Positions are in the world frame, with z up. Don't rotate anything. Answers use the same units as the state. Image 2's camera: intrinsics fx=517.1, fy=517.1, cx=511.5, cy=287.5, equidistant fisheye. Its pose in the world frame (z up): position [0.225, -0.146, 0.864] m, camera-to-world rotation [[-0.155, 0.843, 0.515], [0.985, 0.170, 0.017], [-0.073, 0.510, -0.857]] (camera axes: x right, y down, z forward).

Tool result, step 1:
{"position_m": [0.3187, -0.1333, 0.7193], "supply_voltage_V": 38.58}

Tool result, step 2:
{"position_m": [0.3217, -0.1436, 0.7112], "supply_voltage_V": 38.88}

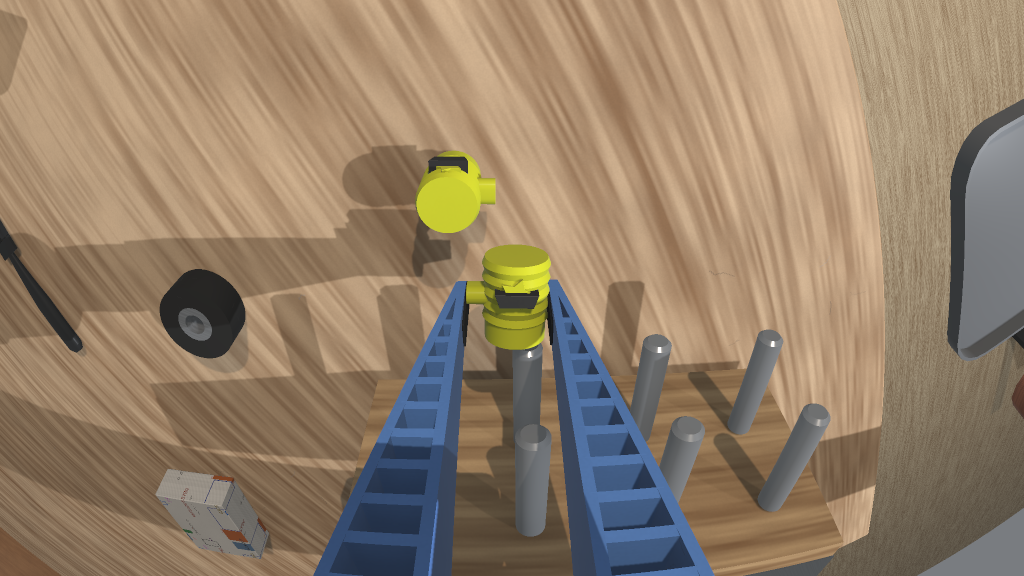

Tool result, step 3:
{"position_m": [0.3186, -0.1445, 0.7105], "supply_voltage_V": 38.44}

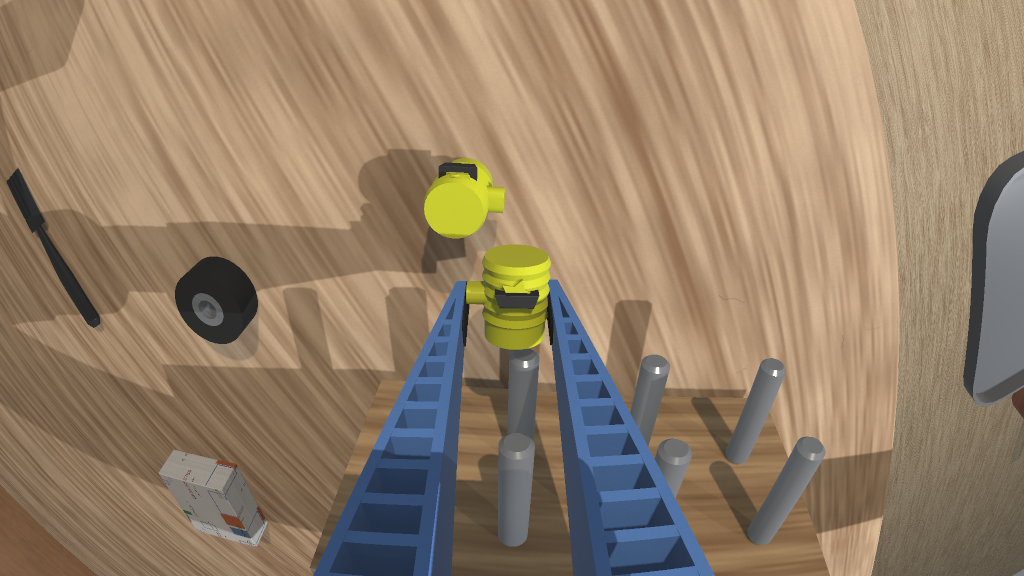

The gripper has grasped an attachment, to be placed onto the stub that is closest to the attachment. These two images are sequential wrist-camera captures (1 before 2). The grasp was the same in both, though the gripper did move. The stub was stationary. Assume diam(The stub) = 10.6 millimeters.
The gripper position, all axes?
[0.3186, -0.1445, 0.7105]
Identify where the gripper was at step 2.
[0.3217, -0.1436, 0.7112]
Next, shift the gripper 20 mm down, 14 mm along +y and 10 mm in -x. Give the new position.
[0.3086, -0.1305, 0.6905]
